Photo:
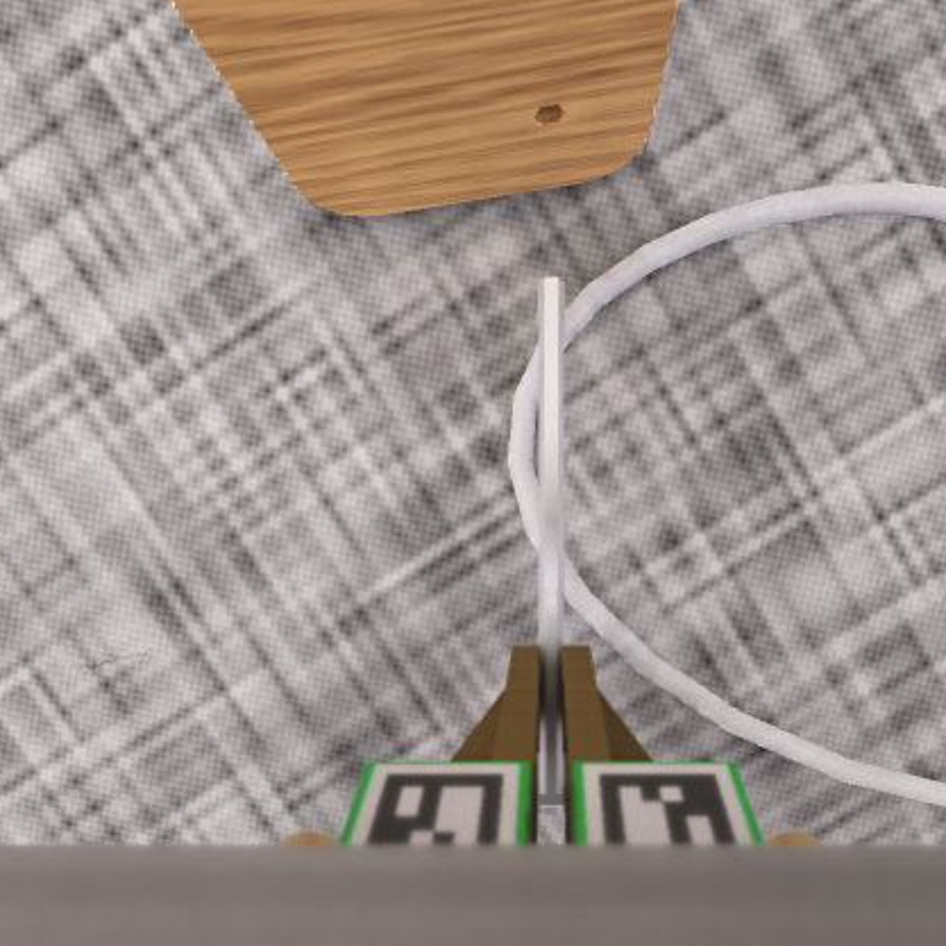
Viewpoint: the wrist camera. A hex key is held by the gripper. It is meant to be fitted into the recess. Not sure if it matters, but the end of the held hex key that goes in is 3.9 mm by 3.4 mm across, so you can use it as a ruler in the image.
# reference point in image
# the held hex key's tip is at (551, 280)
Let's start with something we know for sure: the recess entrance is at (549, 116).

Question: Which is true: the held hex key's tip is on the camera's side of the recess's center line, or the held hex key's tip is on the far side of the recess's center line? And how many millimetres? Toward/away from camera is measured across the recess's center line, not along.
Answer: 0.3 mm to the far side
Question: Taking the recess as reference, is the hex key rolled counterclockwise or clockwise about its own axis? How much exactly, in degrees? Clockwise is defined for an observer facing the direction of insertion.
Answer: Hard to tell from this view: probably between 17 degrees clockwise and 13 degrees counterclockwise. I'd look again from closer, or from another side.
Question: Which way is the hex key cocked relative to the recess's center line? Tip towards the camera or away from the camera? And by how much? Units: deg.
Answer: 2 degrees towards
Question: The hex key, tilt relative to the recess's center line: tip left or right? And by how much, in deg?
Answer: 9 degrees right
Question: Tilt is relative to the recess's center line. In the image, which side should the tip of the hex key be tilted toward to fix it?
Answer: Left
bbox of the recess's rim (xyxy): [534, 105, 564, 126]
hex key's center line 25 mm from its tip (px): (551, 455)
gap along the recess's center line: 21.9 mm
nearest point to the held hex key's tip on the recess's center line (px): (571, 275)
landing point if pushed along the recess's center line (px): (528, 122)
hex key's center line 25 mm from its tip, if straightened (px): (575, 452)
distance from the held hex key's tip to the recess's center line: 3.1 mm
